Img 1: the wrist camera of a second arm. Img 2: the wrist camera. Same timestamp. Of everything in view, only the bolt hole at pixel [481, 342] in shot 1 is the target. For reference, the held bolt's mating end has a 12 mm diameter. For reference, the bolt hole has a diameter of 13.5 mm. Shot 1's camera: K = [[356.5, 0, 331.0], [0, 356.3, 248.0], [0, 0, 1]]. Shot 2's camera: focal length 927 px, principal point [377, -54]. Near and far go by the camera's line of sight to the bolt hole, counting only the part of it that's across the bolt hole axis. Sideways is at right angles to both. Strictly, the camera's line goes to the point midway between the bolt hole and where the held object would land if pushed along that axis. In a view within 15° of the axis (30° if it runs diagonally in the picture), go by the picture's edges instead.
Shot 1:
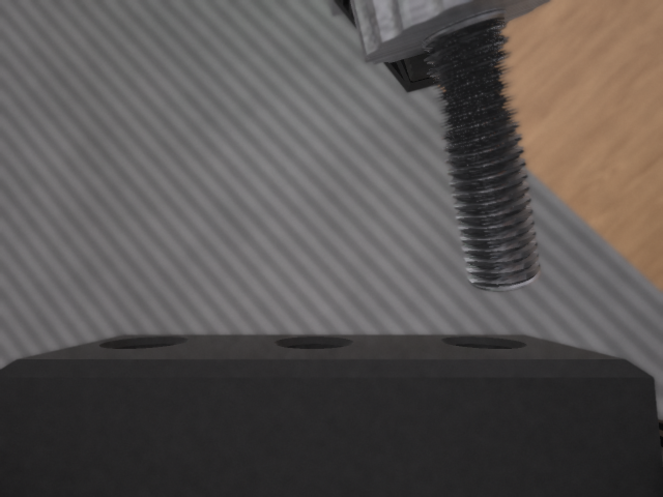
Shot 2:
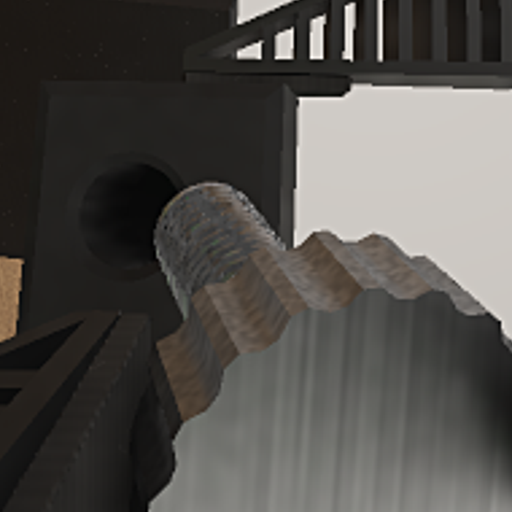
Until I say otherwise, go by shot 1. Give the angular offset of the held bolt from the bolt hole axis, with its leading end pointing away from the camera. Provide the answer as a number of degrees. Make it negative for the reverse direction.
27
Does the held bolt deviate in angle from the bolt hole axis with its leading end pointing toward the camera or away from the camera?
away
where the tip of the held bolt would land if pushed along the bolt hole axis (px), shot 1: [506, 353]
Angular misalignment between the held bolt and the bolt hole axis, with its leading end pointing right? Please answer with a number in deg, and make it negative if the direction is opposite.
6
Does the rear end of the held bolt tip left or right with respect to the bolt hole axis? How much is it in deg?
left, 6°
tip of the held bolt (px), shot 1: [502, 276]
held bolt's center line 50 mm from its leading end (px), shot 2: [363, 496]
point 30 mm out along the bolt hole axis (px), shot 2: [52, 230]
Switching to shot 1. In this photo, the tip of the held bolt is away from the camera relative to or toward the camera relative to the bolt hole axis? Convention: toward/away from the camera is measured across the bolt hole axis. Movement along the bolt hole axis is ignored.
toward
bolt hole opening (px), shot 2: [127, 215]
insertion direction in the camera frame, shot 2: [-0.01, 0.23, 0.97]
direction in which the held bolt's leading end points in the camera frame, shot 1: [0.28, 0.92, 0.28]
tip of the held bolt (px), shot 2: [204, 229]
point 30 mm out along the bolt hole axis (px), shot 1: [475, 198]
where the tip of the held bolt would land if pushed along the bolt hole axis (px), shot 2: [221, 223]
